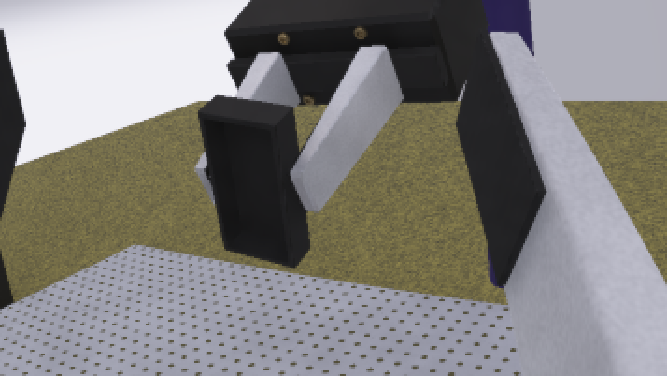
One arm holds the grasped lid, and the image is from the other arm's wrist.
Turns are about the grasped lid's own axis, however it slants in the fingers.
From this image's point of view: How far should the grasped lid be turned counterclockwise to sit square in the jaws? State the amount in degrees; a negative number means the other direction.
10
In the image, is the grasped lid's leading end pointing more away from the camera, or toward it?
toward
